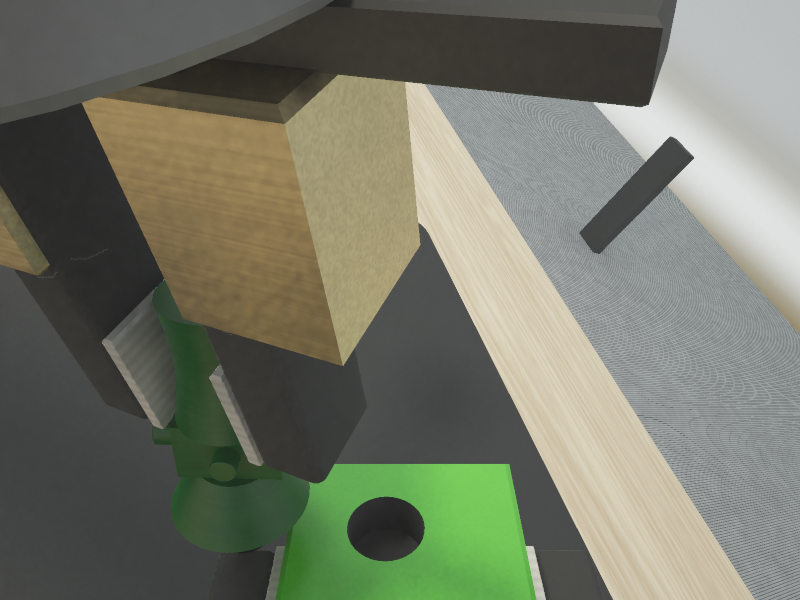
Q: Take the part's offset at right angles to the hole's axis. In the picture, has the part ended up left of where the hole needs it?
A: Yes
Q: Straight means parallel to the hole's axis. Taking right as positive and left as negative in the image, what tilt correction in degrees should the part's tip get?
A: 2°
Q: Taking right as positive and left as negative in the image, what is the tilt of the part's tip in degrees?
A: -2°
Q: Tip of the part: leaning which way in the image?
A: Left
